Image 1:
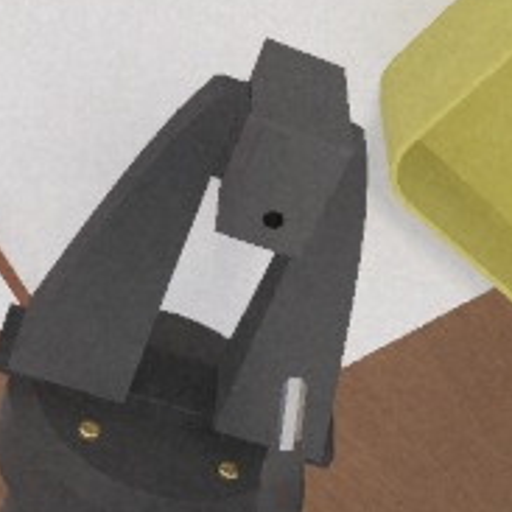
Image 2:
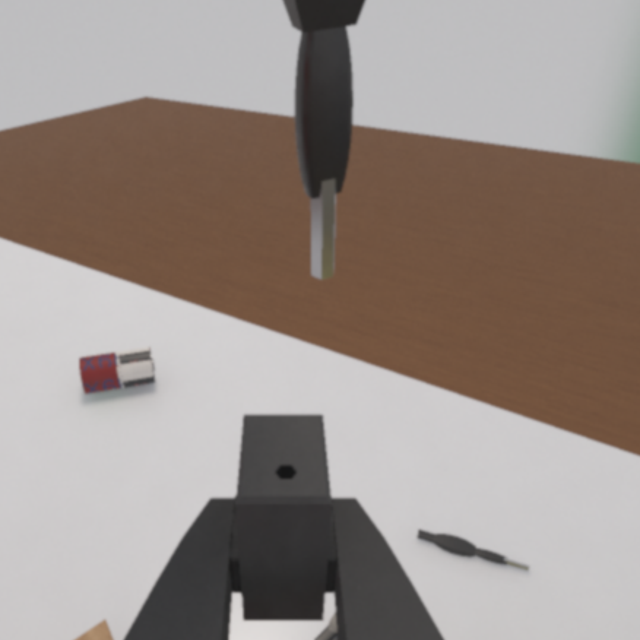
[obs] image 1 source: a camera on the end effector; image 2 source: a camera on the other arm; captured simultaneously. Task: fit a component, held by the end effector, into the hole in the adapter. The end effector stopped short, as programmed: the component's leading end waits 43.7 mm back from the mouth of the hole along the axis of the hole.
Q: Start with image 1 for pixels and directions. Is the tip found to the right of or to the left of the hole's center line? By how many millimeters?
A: 3.9 mm right
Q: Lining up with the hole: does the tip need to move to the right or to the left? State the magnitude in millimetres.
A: 3.9 mm left
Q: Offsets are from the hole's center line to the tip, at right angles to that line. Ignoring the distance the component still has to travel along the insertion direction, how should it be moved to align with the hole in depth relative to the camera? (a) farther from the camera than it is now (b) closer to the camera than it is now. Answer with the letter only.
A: b
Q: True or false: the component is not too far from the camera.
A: False
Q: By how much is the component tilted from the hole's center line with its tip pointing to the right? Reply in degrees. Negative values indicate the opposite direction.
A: 5.7
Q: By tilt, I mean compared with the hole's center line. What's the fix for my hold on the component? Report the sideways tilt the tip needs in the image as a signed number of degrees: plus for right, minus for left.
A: -5.7°
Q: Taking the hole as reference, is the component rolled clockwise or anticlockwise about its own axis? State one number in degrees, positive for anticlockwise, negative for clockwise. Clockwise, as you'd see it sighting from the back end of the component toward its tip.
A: 20.6
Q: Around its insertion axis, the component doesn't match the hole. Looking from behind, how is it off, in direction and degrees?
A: Counter-clockwise by 20.6°
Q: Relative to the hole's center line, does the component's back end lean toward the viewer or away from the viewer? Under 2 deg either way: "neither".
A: Away
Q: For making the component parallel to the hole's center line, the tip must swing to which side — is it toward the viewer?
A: No
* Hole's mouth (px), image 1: (273, 220)
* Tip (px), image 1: (295, 384)
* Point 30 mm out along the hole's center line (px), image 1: (271, 312)
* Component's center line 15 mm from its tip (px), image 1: (285, 456)
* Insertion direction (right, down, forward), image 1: [0.01, -0.61, 0.79]
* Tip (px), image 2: (323, 273)
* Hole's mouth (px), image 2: (286, 471)
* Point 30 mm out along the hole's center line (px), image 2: (287, 341)
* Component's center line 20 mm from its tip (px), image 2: (323, 136)
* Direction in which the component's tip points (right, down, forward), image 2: [0.05, 0.74, 0.67]
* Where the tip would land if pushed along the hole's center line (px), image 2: (313, 481)
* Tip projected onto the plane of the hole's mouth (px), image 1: (293, 239)
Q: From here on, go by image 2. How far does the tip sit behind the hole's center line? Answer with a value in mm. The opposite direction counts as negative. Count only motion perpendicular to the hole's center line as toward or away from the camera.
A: -2.3
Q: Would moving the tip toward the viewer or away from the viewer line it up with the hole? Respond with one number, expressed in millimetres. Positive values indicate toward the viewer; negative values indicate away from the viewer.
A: -2.3
